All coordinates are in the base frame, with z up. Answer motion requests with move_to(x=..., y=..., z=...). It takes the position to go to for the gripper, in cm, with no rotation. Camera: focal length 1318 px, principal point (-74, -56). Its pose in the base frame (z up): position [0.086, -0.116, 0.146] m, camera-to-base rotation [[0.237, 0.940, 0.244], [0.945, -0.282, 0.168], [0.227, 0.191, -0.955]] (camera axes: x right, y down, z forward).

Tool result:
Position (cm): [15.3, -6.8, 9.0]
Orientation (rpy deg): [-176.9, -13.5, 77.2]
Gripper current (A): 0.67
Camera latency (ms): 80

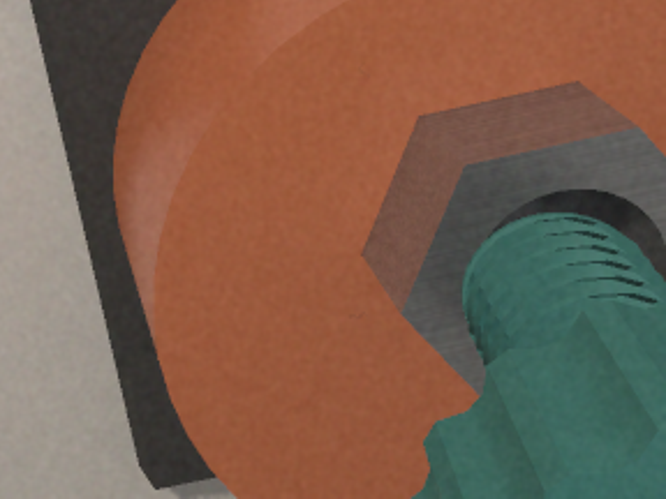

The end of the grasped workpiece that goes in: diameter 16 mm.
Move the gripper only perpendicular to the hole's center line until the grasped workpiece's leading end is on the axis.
move_to(x=15.3, y=-6.6, z=9.0)

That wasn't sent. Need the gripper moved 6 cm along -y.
move_to(x=15.3, y=-12.8, z=9.0)
